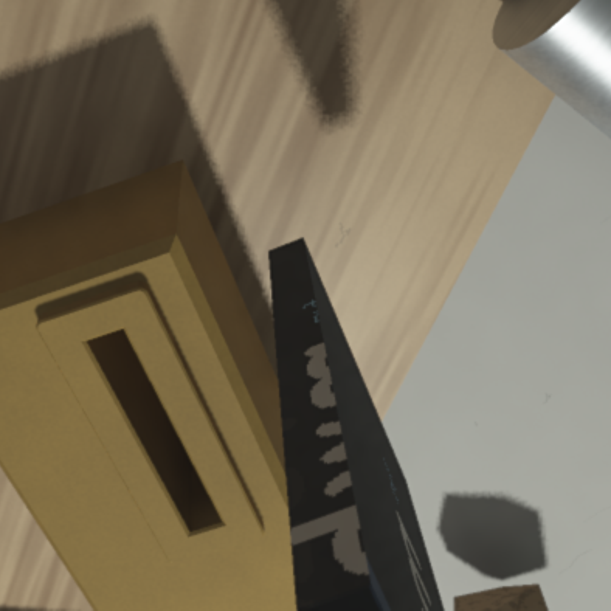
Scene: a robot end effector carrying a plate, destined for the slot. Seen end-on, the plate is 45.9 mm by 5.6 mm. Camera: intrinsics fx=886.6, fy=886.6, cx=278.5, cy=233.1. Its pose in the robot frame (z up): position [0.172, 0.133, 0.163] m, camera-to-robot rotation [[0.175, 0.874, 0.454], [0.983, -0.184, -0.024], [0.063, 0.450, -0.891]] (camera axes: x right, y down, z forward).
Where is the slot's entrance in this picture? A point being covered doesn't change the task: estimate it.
(158, 439)
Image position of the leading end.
(340, 370)
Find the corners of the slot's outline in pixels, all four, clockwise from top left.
(85, 342), (123, 330), (222, 524), (189, 534)
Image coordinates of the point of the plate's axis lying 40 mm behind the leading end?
(377, 538)
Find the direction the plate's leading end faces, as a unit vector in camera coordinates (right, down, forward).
[-0.04, -0.33, 0.94]
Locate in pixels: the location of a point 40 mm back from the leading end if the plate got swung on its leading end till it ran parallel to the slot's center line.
(383, 574)
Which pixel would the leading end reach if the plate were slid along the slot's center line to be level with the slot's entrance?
(330, 324)
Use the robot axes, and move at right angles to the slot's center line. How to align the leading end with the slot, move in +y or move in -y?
-y
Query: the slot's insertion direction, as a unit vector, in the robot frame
[0.00, 0.00, -1.00]
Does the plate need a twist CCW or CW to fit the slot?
It needs a 3° twist CW.
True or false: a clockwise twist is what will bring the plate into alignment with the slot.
True
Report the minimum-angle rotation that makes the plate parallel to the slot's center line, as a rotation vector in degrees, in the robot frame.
[0, 8, 0]
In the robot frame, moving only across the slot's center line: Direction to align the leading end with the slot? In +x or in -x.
+x
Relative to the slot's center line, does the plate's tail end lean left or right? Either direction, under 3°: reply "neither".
neither
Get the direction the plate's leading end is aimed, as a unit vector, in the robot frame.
[0.13, 0.00, -0.99]
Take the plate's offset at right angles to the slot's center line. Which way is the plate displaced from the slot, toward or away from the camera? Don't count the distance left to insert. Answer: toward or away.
toward
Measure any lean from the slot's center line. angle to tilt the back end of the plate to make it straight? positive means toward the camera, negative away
-8°
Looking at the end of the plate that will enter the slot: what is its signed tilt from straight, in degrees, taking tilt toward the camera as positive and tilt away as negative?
-8°
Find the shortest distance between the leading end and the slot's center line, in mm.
38.2 mm
